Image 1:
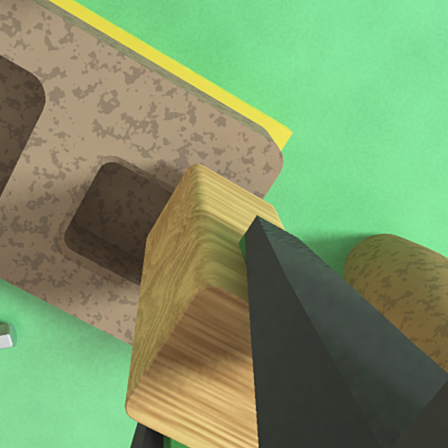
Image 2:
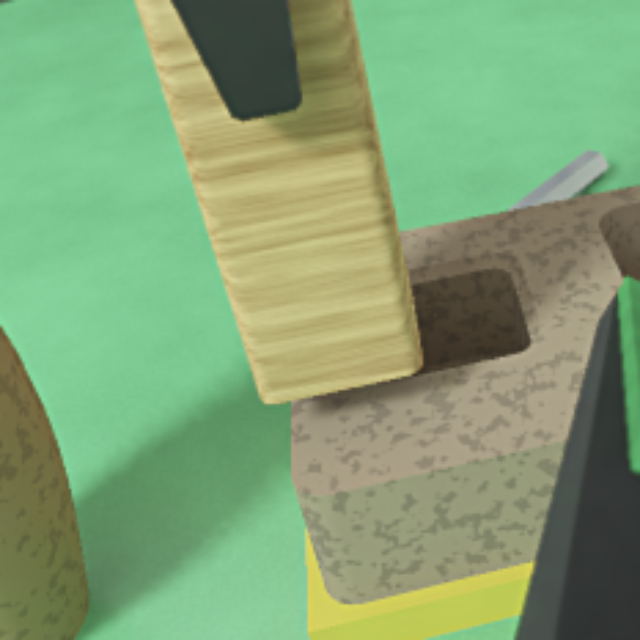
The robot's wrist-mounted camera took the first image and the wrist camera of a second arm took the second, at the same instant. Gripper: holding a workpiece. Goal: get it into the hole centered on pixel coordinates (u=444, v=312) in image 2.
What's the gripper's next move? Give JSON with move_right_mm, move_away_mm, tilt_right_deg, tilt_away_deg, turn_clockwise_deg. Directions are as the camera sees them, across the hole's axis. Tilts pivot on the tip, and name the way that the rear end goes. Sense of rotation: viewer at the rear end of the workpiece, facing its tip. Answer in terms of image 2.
{"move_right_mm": 17.1, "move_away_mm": 12.1, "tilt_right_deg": 0, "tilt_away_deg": 0, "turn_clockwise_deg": 0}
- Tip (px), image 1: (210, 226)
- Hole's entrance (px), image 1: (126, 228)
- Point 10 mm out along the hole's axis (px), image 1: (123, 241)
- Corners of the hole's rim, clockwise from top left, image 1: (105, 158), (198, 209), (146, 293), (57, 246)
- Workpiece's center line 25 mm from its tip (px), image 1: (215, 264)
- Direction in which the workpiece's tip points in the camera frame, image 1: [0.03, -0.36, 0.93]
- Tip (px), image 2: (340, 341)
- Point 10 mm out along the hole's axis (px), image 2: (435, 264)
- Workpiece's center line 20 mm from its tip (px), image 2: (312, 233)
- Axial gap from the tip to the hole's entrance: 8.0 mm
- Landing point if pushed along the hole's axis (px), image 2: (350, 381)
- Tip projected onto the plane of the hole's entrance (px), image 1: (208, 216)
